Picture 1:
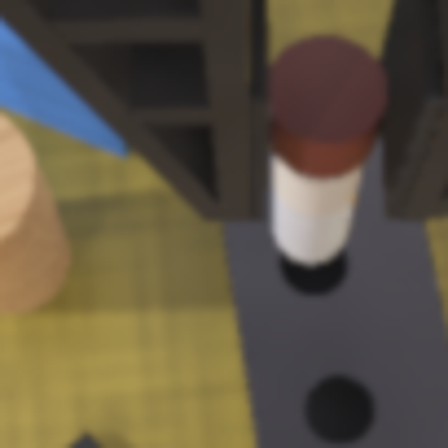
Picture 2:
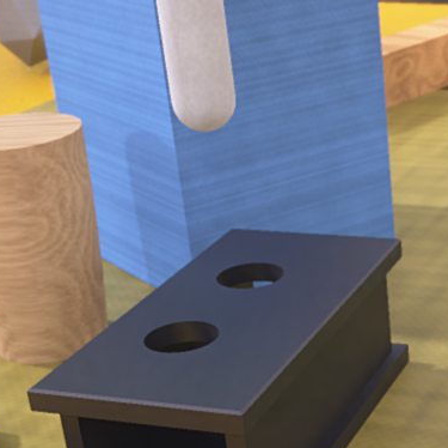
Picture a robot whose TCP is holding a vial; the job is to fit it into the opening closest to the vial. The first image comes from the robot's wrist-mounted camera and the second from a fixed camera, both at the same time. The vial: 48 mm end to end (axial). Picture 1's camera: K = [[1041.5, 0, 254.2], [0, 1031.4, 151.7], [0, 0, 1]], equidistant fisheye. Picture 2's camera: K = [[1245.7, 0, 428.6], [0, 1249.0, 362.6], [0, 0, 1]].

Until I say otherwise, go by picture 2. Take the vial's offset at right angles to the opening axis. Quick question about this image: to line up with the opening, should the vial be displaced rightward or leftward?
It should be displaced rightward.

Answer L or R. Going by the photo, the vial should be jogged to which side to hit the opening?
R

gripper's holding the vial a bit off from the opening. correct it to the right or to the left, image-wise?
to the right

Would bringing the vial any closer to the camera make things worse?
Yes

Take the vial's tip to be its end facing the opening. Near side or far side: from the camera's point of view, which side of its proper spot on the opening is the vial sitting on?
Near side

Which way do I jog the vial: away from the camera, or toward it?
away
